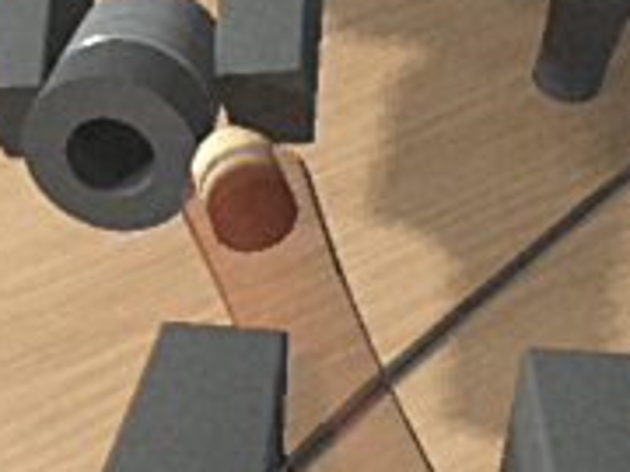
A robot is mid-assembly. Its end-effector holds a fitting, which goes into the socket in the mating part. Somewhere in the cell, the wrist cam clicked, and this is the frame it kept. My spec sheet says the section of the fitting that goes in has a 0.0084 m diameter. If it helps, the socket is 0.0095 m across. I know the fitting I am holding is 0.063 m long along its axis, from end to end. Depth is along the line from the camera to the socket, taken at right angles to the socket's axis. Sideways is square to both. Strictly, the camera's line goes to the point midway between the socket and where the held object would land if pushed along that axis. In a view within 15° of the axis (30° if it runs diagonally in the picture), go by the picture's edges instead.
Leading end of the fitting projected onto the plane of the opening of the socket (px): (232, 149)
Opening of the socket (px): (110, 158)

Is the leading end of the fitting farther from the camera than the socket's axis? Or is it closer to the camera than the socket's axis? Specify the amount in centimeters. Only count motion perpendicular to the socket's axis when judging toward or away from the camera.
Closer, 0.63 cm

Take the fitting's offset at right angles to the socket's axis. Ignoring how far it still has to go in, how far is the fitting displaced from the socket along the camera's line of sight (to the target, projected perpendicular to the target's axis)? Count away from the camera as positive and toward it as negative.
-6.3 mm
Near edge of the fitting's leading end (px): (240, 128)
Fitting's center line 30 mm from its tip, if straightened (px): (174, 354)
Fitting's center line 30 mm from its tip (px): (312, 359)
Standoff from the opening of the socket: 0.13 cm
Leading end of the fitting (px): (230, 156)

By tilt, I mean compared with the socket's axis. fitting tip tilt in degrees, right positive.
-21

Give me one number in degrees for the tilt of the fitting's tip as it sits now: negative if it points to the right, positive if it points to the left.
+21°
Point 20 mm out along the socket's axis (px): (58, 275)
